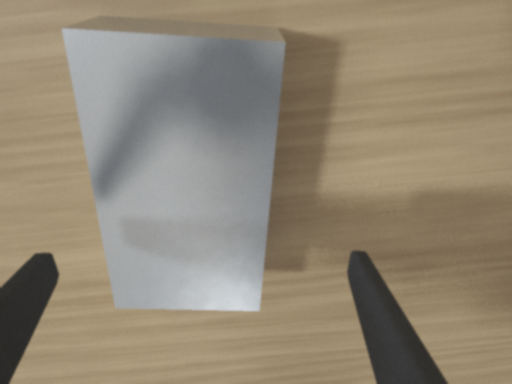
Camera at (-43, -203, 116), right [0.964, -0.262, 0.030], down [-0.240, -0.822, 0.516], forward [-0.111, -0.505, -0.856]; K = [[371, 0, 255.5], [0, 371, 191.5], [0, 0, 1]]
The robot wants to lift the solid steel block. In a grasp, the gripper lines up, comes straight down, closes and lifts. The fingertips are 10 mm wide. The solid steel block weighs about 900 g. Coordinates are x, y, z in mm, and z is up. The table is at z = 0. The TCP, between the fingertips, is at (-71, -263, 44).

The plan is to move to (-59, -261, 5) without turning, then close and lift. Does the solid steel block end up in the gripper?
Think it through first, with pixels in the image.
Open fingertips: (133, 173) and (354, 173)
Their height above the table: 5 mm
Way in: a finger hits the solid steel block at (112, 194).
Answer: No.
